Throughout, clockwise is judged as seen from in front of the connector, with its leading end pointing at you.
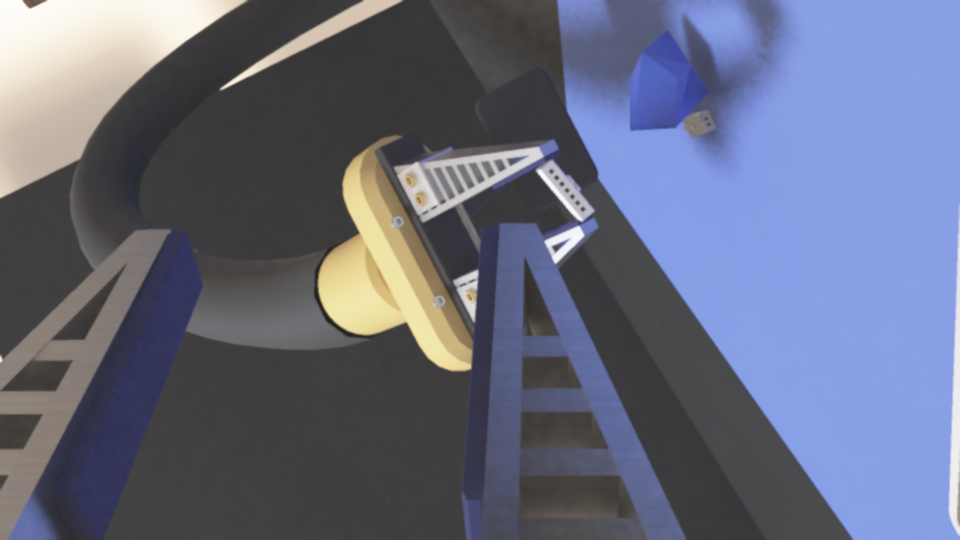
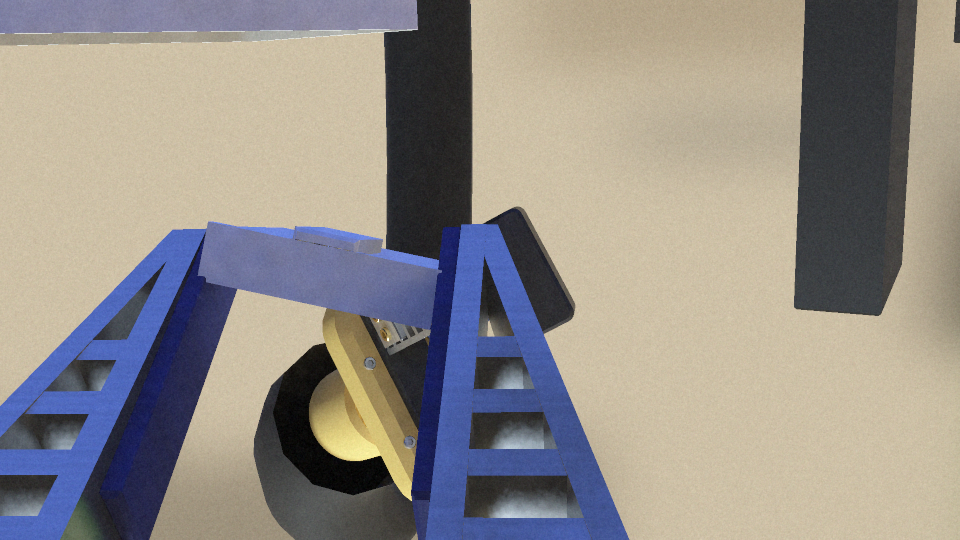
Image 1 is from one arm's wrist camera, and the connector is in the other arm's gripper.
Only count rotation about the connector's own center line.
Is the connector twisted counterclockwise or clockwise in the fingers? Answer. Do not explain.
counterclockwise

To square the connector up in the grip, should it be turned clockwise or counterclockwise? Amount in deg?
clockwise, 13°
